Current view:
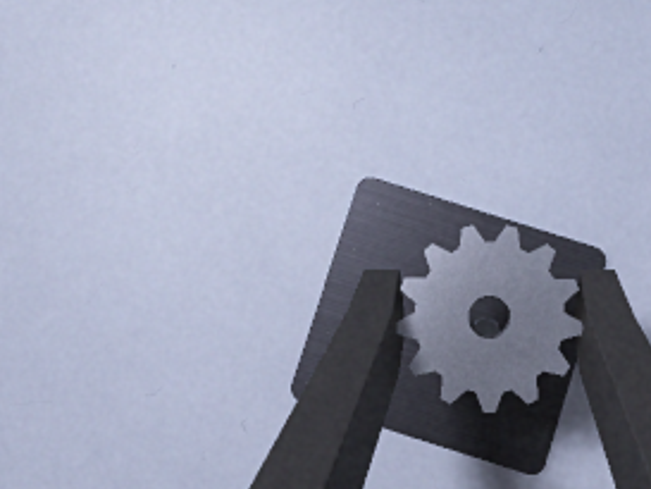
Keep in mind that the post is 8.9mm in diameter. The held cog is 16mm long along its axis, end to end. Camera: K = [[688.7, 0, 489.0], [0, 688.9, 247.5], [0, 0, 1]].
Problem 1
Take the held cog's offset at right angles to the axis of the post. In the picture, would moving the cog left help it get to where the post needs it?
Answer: Yes
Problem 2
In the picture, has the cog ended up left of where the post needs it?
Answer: No
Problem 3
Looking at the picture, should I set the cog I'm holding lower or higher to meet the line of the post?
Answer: lower
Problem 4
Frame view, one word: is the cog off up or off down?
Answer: up
